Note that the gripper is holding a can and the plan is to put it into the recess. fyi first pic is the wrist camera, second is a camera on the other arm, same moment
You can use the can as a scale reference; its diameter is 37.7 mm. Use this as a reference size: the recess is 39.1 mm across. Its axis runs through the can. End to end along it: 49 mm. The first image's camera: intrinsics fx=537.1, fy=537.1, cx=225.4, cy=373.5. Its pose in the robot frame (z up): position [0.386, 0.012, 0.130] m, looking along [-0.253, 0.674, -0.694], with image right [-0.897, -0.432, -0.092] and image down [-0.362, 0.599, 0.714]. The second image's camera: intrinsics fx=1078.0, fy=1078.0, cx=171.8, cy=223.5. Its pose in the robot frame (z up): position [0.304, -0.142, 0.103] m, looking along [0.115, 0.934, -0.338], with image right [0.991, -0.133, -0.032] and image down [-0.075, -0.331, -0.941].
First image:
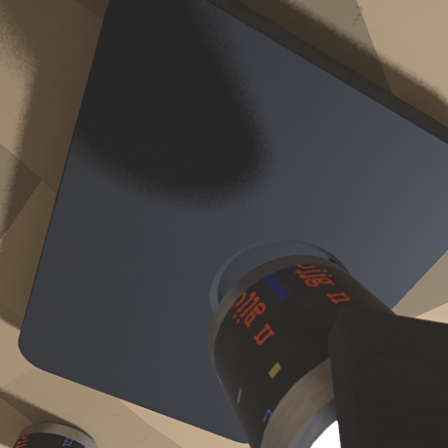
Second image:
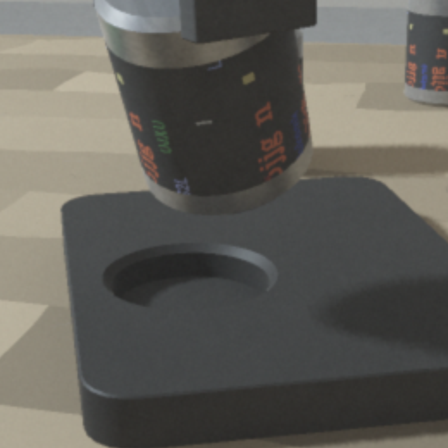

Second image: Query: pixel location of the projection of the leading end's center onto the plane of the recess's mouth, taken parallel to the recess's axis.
[231, 296]

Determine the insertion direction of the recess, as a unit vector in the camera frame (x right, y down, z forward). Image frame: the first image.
[0.09, -0.71, 0.69]

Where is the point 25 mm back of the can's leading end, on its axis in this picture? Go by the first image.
[329, 388]

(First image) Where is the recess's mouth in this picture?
[281, 302]

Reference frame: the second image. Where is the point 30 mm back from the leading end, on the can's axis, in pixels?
[204, 51]

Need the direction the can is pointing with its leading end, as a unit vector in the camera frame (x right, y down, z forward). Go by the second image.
[0.21, 0.73, 0.65]

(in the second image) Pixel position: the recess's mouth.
[189, 274]

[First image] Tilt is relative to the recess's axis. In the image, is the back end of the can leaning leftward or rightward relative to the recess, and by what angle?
Rightward, 21°

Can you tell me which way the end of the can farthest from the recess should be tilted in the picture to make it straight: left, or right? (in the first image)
Left

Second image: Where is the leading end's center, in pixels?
[229, 164]

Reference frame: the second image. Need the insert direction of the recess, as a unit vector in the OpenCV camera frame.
[0.03, 0.94, 0.34]

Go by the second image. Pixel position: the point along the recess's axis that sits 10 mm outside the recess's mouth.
[188, 235]

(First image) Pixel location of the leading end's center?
[284, 329]

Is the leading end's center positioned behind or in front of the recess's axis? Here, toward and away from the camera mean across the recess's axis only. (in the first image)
In front

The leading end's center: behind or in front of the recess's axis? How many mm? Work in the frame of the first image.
In front, 17.2 mm

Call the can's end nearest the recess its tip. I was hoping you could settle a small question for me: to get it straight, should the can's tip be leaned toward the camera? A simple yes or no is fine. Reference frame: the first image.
Yes

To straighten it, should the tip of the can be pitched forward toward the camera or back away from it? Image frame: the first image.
The tip should be pitched forward toward the camera.

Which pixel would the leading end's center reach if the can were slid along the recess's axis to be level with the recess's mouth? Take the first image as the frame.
[286, 252]

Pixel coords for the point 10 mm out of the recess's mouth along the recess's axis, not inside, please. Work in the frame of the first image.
[280, 324]
